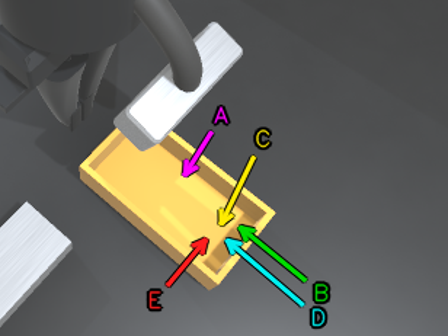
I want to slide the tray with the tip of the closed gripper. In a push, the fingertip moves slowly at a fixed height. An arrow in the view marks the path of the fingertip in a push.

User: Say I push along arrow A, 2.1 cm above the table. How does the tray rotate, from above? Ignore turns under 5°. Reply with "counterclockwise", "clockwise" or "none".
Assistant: none
